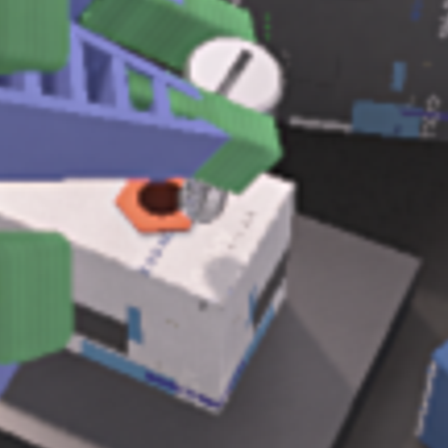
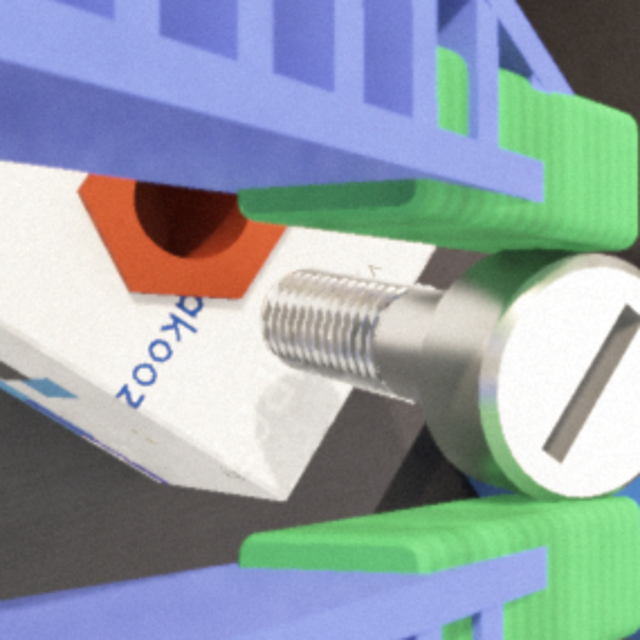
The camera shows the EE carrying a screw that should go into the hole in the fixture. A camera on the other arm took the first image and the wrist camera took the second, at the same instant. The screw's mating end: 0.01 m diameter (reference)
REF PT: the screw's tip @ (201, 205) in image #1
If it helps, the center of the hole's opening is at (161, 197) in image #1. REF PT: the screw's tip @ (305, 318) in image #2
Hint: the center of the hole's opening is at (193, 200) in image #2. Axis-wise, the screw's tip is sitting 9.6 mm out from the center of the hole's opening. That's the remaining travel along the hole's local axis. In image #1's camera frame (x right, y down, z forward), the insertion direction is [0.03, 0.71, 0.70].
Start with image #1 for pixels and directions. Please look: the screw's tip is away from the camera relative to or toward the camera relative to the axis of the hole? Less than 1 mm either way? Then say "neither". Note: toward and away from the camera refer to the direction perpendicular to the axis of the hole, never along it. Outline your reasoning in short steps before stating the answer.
Image #1: leading end at (201, 205), hole at (161, 197)
Image #2: leading end at (305, 318), hole at (193, 200)
Let g be the gap along the axis, d the offset away from image #1's camera, and s the offset to the right in image #1
s ≈ 8.8 mm
In image #1 it looks -1.7 mm out along the axis: 0.66 g + 0.75 d - 0.02 s = -1.7
In image #2 it looks 13.4 mm across the axis (down is positive): -0.91 d + 0.42 s = 13.4
Solving: g = 9.8 mm, d = -10.7 mm
So: Toward
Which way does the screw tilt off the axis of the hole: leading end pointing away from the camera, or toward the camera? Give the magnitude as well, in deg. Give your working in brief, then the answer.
If it were straight, the screw would be seen about 41° from end-on
It's seen about 35° from end-on
Its tail end leans 41 - 35 = 6° toward the camera, so its leading end points away from the camera
So: Away, 6°
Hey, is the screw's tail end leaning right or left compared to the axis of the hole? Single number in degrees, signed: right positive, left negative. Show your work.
Leading end at (201, 205)
30 mm back along its center line: (222, 120)
If it were straight, that would be at (204, 105)
The difference has a component of 18.5 px right
At about 5.07 px/mm, that's 18.5 / 5.07 = 3.6 mm
Its tail end leans asin(3.6 / 30) = 7° that way, so its leading end points left
So: +7
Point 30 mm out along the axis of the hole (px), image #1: (160, 101)
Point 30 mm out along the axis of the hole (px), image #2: (313, 167)
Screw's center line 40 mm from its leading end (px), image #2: (555, 374)
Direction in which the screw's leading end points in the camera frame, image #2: [-0.65, -0.10, 0.75]
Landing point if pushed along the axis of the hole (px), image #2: (268, 322)
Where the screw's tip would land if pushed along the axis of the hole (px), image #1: (201, 234)
